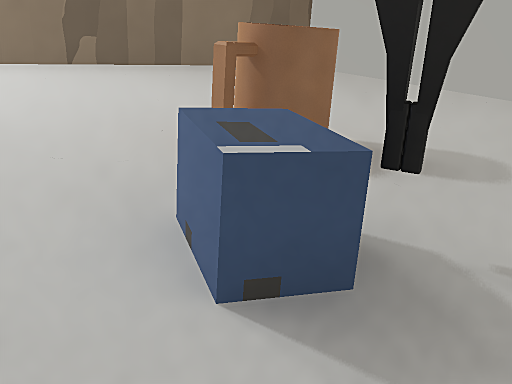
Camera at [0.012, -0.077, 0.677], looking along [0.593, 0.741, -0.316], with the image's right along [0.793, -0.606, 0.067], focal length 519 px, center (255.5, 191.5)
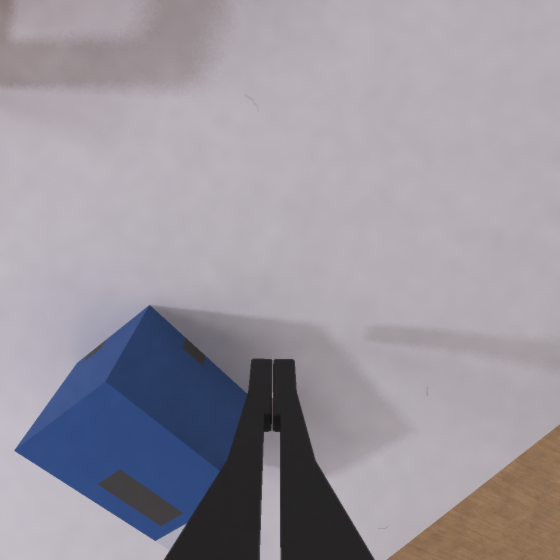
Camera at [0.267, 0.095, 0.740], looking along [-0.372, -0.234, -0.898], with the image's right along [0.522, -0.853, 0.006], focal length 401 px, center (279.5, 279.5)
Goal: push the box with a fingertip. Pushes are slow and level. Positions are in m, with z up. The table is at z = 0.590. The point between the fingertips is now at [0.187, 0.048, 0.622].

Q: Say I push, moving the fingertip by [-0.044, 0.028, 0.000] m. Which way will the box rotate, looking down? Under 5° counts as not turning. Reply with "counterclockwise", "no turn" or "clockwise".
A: counterclockwise

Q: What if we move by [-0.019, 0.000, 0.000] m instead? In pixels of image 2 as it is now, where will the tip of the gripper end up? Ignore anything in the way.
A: [247, 401]

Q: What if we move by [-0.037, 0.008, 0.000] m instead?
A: [206, 422]
